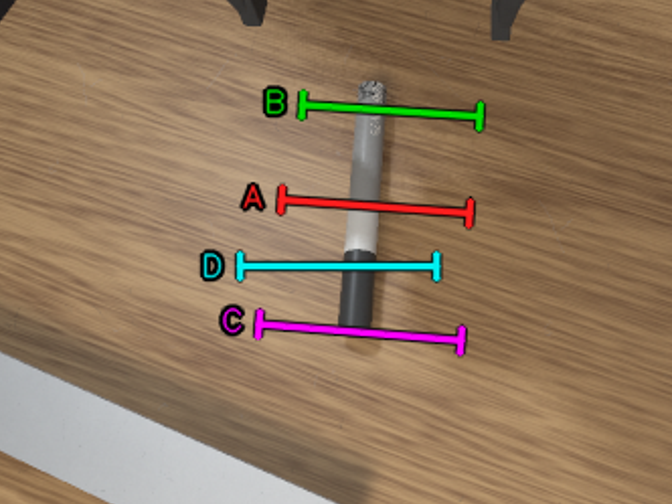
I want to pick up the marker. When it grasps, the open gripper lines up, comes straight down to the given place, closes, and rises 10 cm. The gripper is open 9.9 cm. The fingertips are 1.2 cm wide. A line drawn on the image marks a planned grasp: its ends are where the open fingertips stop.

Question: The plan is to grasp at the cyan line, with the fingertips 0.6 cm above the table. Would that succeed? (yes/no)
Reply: yes
